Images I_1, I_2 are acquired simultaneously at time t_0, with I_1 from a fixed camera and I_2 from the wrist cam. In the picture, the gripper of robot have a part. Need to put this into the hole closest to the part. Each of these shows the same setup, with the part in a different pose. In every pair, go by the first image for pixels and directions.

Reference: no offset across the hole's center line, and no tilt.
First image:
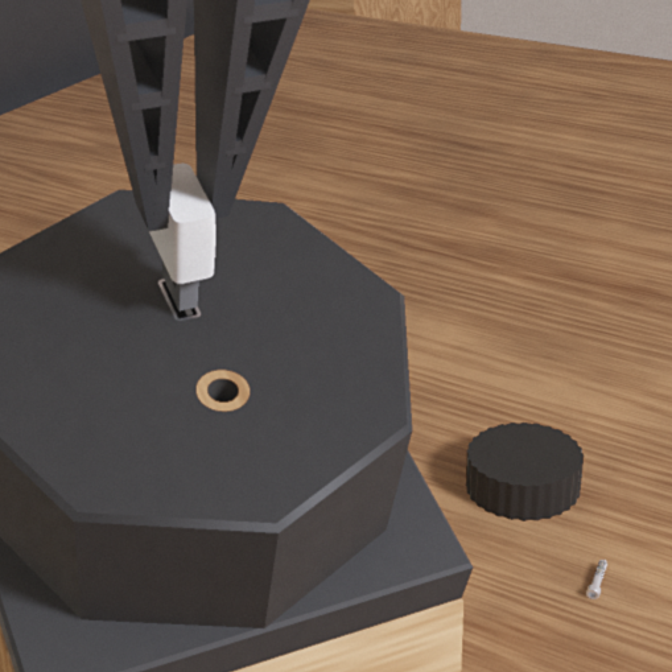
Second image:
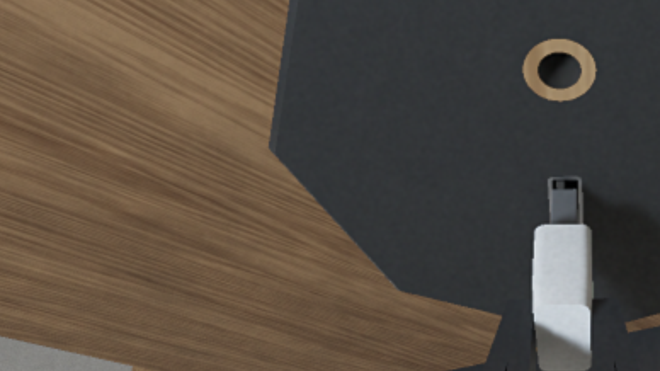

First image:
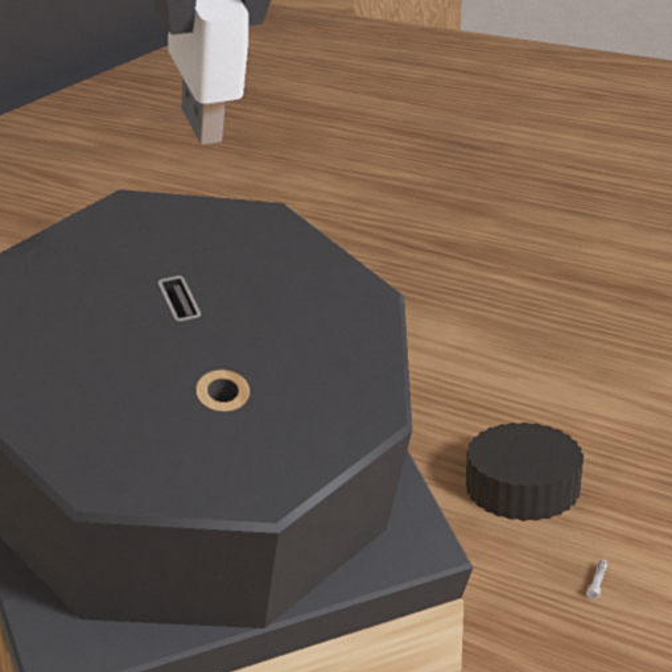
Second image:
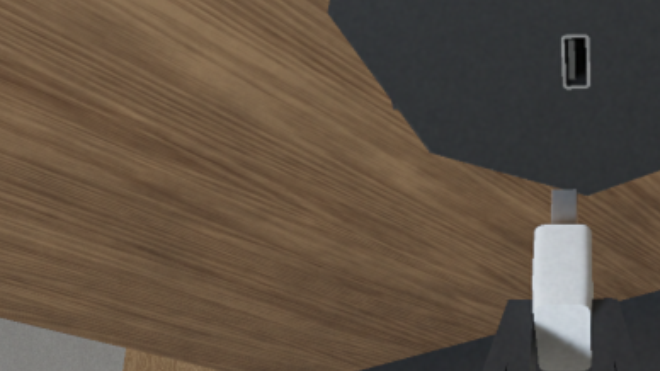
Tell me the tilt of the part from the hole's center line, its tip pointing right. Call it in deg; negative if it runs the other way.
-1
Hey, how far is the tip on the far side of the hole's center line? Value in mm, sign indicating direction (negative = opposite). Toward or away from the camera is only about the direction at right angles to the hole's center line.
-0.2
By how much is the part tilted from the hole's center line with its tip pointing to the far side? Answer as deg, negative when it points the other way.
-1
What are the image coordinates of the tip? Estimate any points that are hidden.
[201, 125]
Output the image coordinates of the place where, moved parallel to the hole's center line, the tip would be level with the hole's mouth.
[193, 299]

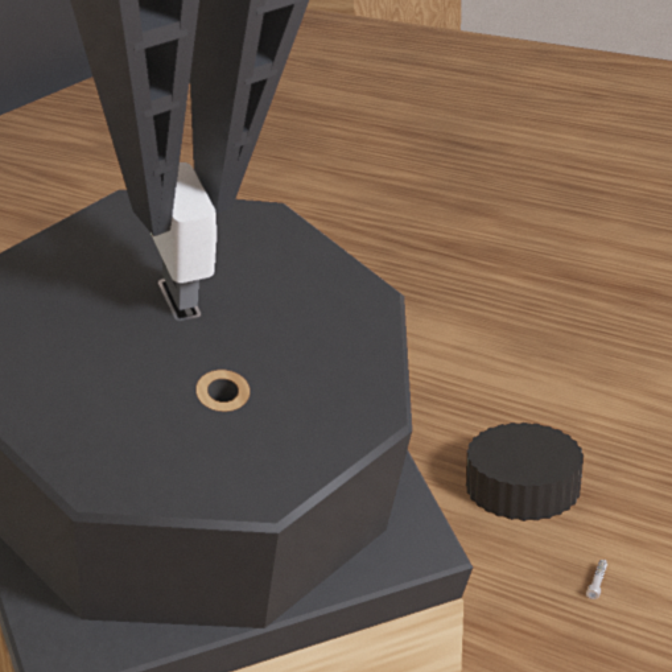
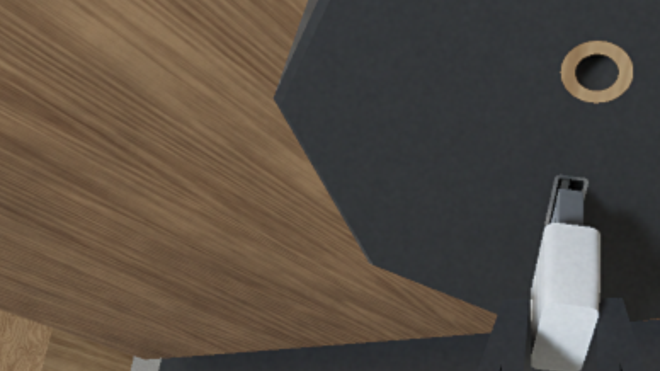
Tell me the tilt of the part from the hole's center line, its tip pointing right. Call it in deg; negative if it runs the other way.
0
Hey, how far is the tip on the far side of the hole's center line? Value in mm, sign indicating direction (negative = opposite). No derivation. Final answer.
0.0
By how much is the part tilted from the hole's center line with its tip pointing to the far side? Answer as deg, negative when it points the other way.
0
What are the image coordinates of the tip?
[179, 290]
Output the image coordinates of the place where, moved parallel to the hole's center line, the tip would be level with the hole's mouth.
[179, 298]

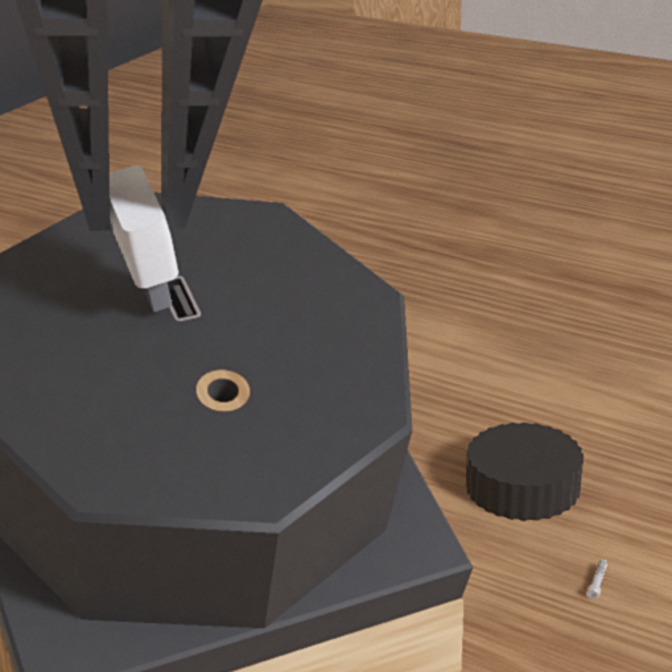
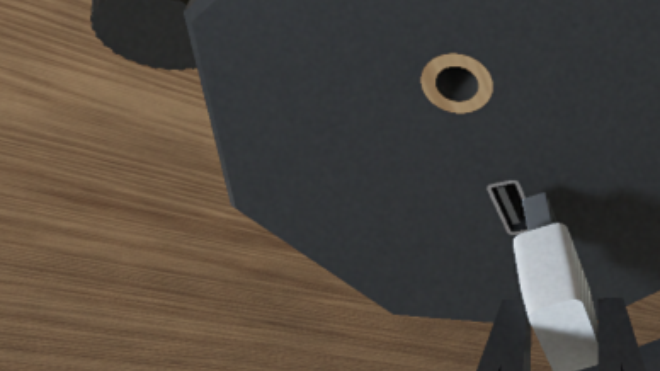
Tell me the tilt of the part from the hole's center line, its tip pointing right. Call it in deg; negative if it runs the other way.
9
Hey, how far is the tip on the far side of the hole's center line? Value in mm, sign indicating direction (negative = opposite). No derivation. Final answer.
-1.7
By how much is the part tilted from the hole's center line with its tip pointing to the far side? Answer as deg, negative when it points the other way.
4
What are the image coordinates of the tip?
[154, 290]
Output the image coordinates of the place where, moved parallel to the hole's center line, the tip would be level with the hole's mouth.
[154, 302]
